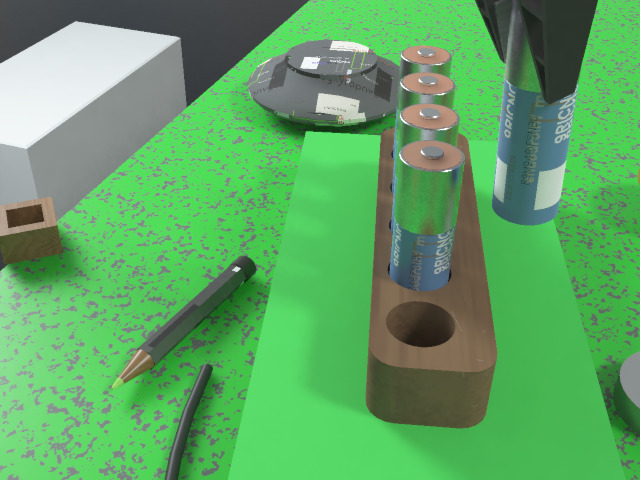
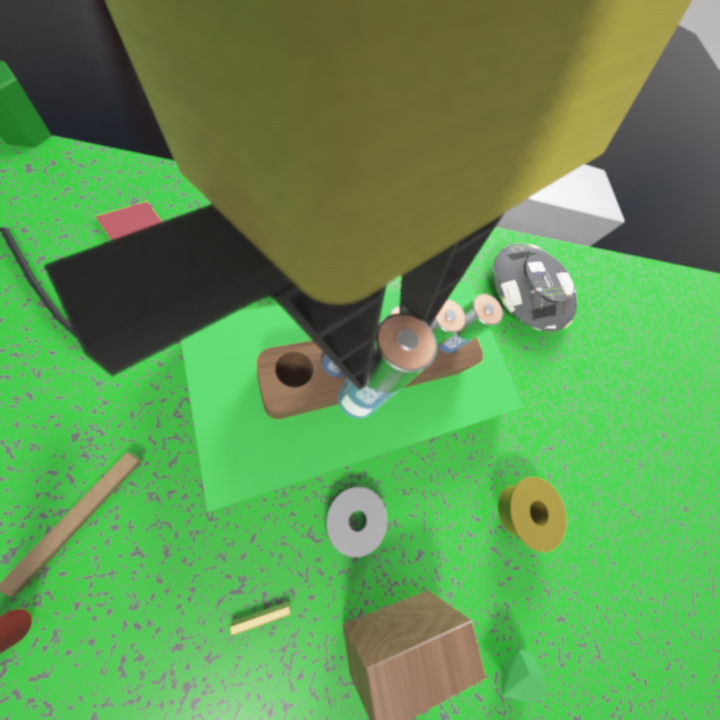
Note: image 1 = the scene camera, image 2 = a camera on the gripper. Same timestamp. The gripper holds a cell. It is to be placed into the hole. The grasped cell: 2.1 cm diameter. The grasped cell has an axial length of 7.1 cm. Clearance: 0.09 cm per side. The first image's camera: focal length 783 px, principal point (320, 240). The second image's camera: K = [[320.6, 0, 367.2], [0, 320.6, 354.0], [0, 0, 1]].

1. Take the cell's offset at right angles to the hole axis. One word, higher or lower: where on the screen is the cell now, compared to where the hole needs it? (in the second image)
lower
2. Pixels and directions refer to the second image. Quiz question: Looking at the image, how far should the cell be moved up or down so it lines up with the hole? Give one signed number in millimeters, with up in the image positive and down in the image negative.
+22.8 mm
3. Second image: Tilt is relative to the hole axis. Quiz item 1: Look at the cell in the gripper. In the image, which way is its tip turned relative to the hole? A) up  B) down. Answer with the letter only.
B
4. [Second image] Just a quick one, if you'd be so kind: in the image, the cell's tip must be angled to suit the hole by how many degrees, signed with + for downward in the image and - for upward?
-3°
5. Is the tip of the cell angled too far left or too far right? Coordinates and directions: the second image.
Too far right
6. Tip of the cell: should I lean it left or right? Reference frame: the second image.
Left.
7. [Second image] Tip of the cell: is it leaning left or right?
Right.
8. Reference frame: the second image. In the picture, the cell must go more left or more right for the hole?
More left
